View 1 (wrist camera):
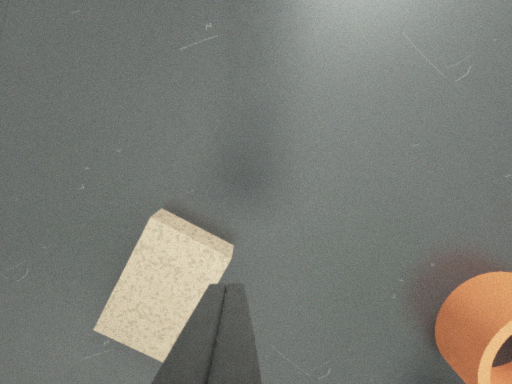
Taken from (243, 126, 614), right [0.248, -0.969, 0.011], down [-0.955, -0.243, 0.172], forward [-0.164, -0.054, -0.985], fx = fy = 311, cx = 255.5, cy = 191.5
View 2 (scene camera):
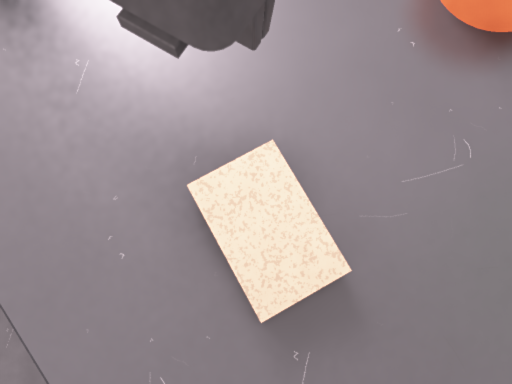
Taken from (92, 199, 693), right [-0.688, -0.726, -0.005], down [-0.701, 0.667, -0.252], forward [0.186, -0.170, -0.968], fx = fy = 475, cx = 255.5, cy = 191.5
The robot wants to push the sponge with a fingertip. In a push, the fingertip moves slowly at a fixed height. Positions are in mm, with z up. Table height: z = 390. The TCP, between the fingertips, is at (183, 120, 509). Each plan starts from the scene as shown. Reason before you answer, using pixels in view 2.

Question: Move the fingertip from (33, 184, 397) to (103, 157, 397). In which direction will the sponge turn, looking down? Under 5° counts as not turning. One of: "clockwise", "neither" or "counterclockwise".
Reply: Center of mass: (266, 230)
Path: (346, 373) to (294, 254)
Looking along the push, its line passes 11 mm right of the center of mass.
Pushing on the right turns it counterclockwise.
Answer: counterclockwise

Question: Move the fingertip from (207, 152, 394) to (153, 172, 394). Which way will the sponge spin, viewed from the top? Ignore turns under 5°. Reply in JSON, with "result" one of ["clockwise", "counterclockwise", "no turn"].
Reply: Center of mass: (266, 230)
Path: (190, 138) to (223, 214)
Looking along the push, its line passes 21 mm right of the center of mass.
Pushing on the right turns it counterclockwise.
Answer: {"result": "counterclockwise"}

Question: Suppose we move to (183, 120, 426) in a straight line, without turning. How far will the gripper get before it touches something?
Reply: Path of the gripper's tip: (245, 32) to (249, 111)
Height above the table: 119 mm to 36 mm
Nothing is in the way.
Answer: All the way

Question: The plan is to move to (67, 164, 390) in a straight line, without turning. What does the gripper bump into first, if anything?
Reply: Path of the gripper's tip: (245, 32) to (326, 305)
Height above the table: 119 mm to 0 mm
After 136 mm, a finger hits the sponge at (304, 254).
Answer: The sponge

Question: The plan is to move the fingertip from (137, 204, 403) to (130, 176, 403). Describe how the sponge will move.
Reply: Center of mass: (266, 230)
Path: (199, 265) to (242, 242)
Looking along the push, its line passes 1 mm left of the center of mass.
That leaves almost no lever to turn it.
Answer: It slides along with almost no turn.
